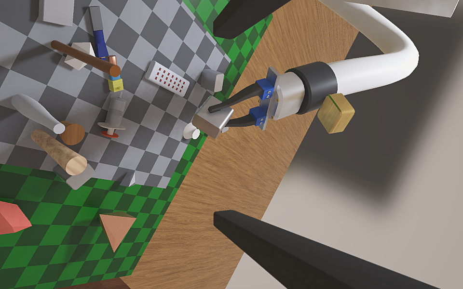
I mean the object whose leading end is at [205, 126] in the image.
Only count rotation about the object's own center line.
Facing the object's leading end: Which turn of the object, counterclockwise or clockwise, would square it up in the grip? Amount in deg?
Counterclockwise, 14.4 deg
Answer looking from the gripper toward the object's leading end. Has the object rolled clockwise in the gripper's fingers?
No
